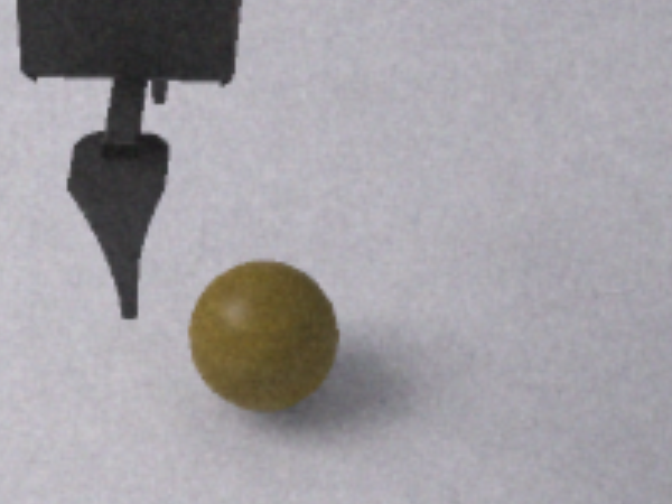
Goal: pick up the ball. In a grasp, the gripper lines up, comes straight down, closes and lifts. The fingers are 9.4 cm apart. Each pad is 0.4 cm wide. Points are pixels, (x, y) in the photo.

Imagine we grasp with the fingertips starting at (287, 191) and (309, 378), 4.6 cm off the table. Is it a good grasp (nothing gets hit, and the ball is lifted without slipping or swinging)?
No
